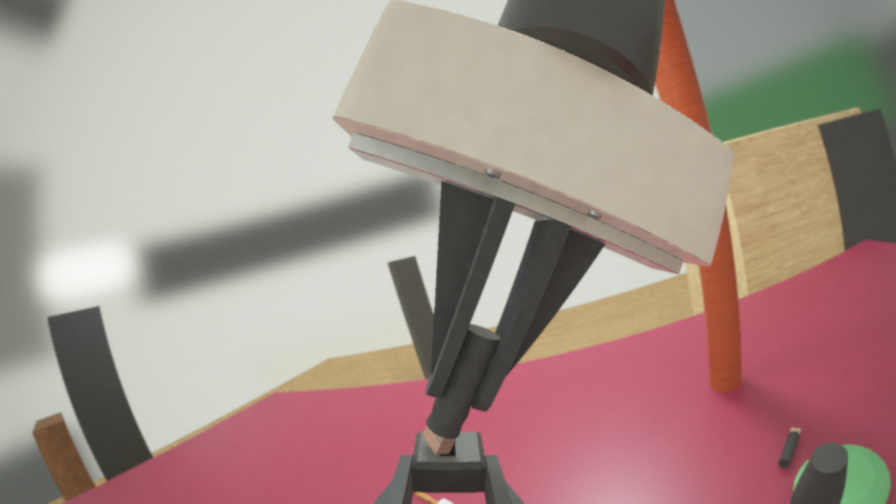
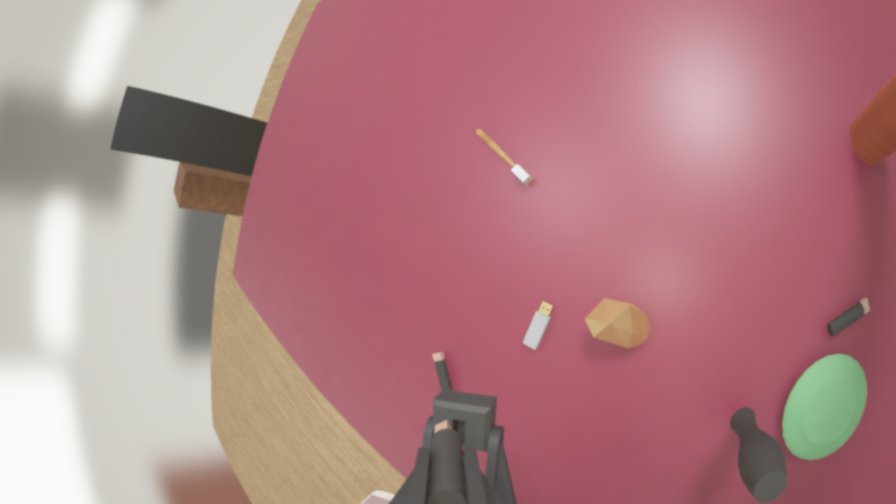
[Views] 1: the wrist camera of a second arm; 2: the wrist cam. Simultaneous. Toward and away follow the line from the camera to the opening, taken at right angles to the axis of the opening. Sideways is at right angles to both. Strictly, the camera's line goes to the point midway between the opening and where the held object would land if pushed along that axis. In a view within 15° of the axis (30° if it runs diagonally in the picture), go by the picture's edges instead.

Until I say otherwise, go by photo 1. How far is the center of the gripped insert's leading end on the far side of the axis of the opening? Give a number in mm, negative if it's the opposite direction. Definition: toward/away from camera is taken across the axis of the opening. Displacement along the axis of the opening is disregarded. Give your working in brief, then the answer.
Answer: Photo 1: leading end at (435, 444), opening at (447, 448)
Photo 2: leading end at (447, 431), opening at (458, 430)
Let g be the gap along the axis, d the offset away from photo 1's camera, and s the offset to the right in photo 1
s ≈ -5.1 mm
In photo 1 it looks 1.4 mm out along the axis: 0.79 g + 0.61 d + 0.01 s = 1.4
In photo 2 it looks 3.2 mm out along the axis: 0.57 g - 0.72 d - 0.38 s = 3.2
Solving: g = 2.0 mm, d = -0.2 mm
Answer: -0.2
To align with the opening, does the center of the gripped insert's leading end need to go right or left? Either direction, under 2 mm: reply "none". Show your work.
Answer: Leading end at (435, 444), opening at (447, 448)
Gap along the axis ≈ 2.0 mm
Pushed straight in, it lands at (435, 448)
Its miss has a component of 12.3 px left
Scale that way ≈ 2.43 px/mm
Offset = 12.3 / 2.43 = 5.1 mm
Answer: right
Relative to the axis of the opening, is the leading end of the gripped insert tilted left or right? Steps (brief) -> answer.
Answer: Leading end at (435, 444)
50 mm back along its center line: (479, 339)
If it were straight, that would be at (433, 332)
The difference has a component of 46.4 px right
At about 2.79 px/mm, that's 46.4 / 2.79 = 16.6 mm
Its back end leans asin(16.6 / 50) = 19° that way, so its leading end points left
Answer: left
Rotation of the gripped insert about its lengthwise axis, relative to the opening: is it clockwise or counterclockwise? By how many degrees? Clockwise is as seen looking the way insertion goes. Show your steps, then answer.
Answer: Across its leading end, its midline runs from (429, 445) to (441, 444)
Matched to the opening, that would run from (428, 442) to (442, 446)
So it's rolled about 30° counterclockwise
Answer: 30 degrees counterclockwise
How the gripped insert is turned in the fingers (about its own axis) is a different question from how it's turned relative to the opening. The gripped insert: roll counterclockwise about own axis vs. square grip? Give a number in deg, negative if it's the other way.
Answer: +30
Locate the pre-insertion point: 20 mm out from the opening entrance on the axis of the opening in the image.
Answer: (447, 408)
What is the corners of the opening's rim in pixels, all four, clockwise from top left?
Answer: (440, 439), (455, 439), (456, 457), (439, 457)
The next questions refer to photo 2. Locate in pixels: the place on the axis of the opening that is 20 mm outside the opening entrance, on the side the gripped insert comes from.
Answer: (444, 451)
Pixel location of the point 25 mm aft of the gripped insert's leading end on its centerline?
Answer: (447, 460)
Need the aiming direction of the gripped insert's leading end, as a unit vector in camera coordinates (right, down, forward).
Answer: [0.00, -0.02, 1.00]
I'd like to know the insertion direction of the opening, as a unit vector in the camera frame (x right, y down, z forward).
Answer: [0.33, -0.02, 0.94]
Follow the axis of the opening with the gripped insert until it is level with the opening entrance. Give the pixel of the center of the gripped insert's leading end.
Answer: (448, 429)
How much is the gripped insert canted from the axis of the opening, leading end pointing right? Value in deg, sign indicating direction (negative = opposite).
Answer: -17
